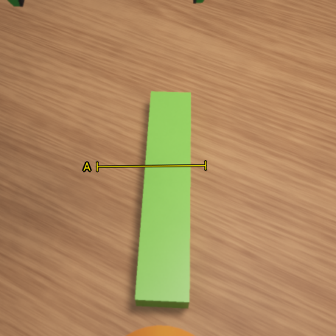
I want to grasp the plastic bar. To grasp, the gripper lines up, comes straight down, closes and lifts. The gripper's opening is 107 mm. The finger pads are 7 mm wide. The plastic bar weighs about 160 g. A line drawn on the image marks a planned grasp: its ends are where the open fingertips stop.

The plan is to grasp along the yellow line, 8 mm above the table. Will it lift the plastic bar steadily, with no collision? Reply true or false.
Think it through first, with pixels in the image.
Open fingertips: (97, 166) and (205, 165)
Way in: clear.
The fingers overlap it by 11 mm from their tips.
Width at the pads: 43 mm
Once gripped, the pads press on it head-on.
Weight: about 160 g
Center of mass: (167, 185), 24 mm horizontally from the middle of where it's gripped
The pads can hold that.
Answer: true
